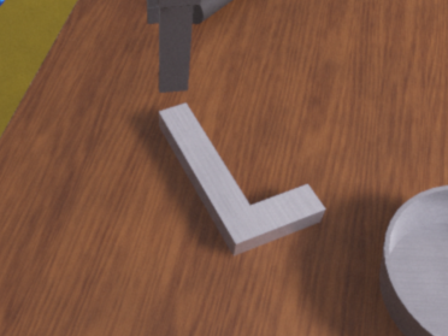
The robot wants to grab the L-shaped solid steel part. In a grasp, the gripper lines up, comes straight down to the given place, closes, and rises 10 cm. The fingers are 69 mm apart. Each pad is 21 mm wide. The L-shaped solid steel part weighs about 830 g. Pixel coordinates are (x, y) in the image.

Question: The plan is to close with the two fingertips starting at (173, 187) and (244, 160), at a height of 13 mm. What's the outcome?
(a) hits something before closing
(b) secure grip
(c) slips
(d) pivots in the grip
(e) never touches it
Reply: b
